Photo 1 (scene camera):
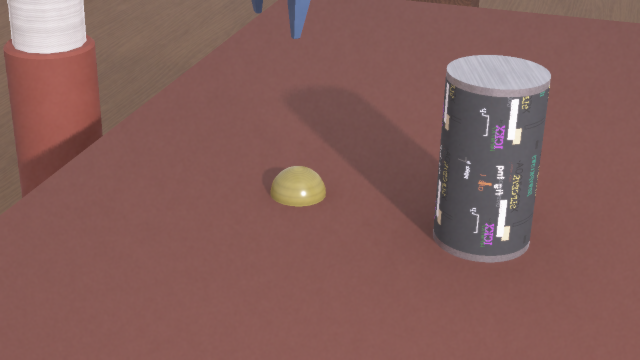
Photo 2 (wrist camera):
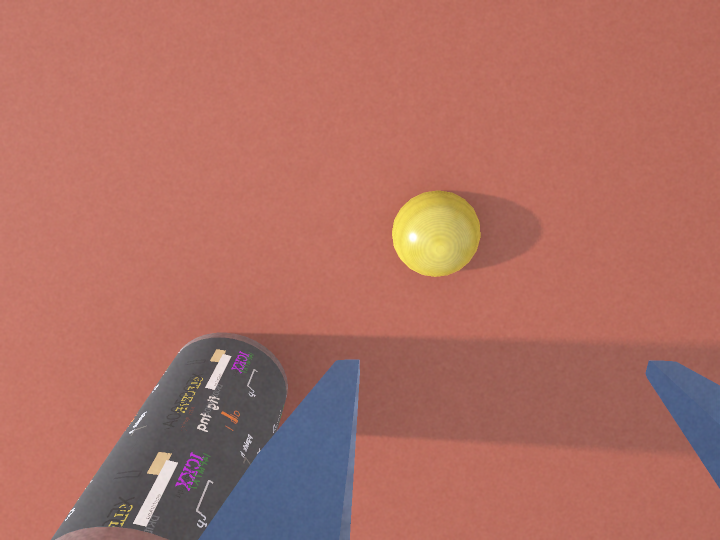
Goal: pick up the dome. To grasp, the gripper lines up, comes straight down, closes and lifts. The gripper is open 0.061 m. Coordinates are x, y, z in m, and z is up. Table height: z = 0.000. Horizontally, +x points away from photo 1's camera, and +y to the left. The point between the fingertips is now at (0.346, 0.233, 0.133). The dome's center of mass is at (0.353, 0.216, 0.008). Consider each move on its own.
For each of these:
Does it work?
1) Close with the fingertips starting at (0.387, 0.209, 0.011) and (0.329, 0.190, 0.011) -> No.
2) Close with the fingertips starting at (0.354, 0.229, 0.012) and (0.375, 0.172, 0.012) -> No.
